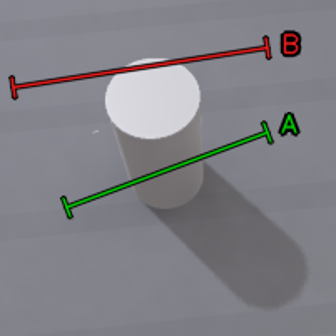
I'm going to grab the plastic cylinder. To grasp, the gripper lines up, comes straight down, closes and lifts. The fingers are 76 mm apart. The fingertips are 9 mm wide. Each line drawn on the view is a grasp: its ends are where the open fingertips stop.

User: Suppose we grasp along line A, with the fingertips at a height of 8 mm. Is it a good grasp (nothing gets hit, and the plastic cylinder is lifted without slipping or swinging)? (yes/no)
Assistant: yes
